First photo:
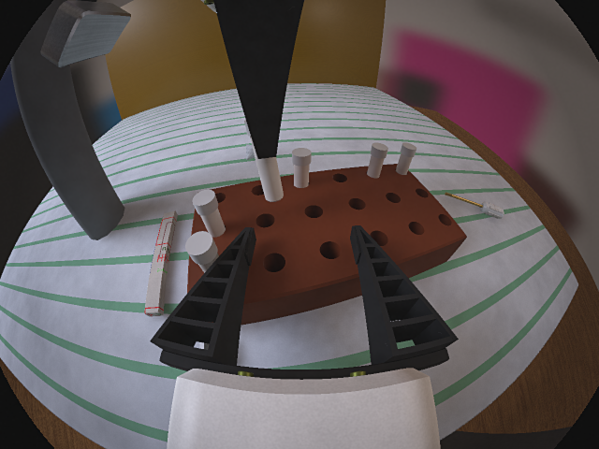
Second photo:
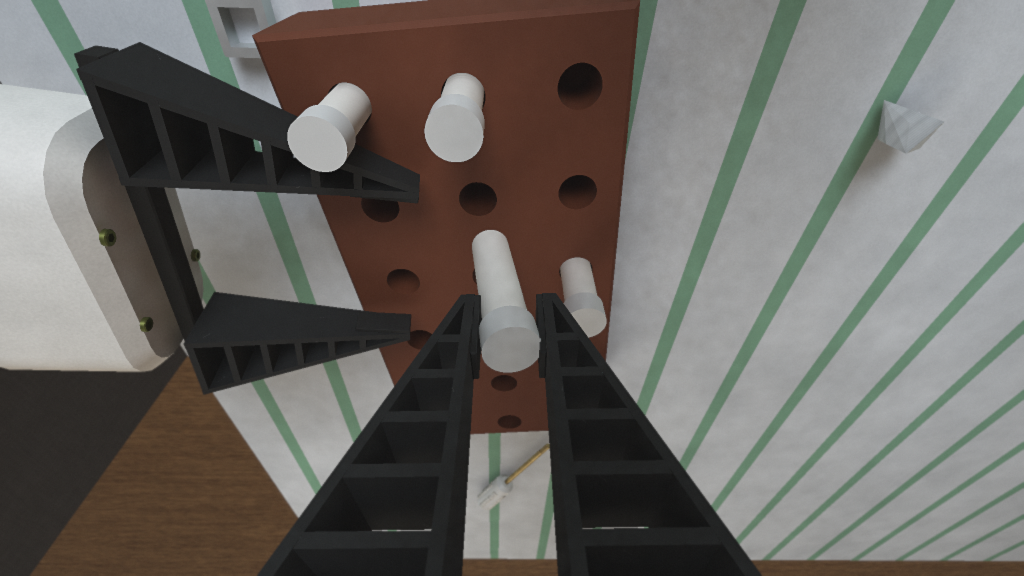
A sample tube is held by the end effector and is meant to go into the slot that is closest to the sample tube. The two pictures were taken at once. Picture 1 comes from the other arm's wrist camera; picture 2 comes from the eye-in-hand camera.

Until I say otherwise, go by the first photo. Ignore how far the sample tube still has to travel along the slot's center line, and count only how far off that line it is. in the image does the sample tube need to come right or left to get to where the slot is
left

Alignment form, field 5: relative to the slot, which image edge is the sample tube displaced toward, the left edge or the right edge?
Right edge

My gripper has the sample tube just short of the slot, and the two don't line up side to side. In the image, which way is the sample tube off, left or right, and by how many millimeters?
Right, 9 mm

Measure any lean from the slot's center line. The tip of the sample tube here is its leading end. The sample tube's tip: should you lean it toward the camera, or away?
away

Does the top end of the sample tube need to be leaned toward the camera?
Yes

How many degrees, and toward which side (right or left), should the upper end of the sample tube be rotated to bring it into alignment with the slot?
6° to the right

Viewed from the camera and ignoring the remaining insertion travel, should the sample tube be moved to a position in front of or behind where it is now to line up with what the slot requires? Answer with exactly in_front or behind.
in_front

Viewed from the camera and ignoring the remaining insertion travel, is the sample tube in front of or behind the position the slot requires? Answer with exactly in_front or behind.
behind

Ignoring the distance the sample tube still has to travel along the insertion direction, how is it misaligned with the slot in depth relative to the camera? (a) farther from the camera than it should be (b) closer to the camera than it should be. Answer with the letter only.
a
